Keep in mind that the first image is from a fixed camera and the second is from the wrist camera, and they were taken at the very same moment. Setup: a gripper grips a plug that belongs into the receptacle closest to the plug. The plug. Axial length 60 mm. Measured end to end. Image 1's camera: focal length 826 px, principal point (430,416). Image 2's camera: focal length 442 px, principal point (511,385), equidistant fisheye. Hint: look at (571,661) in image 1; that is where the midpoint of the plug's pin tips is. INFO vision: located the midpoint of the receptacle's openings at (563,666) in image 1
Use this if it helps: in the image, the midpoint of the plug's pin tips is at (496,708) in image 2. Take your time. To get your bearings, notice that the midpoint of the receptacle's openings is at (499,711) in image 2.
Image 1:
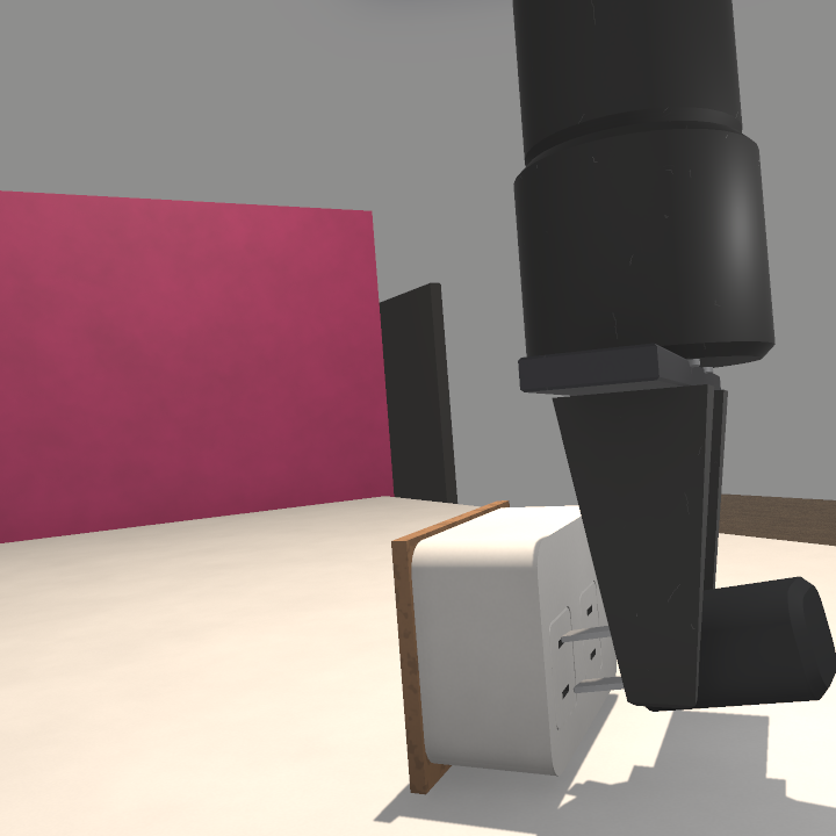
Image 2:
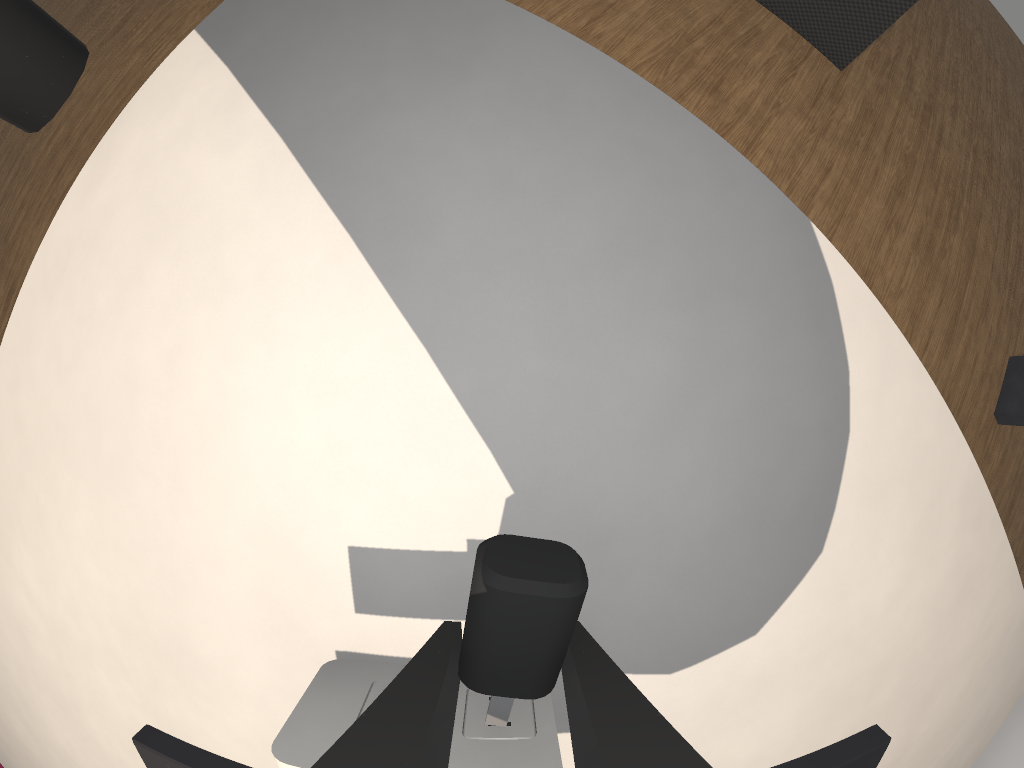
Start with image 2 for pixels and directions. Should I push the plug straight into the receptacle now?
No. Tilt the plug's rear end 9° left and 11° away from the camera, pivoting on its tip. Move the plug 1.0 mm right and 1.0 mm away from the camera. Then slide it straight in.
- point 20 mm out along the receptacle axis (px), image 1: (643,670)
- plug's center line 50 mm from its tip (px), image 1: (773,639)
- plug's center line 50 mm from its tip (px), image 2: (526,589)
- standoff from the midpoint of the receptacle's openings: 1.9 mm
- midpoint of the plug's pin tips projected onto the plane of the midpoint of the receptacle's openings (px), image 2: (496,713)
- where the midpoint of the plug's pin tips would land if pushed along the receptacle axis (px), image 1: (564,661)
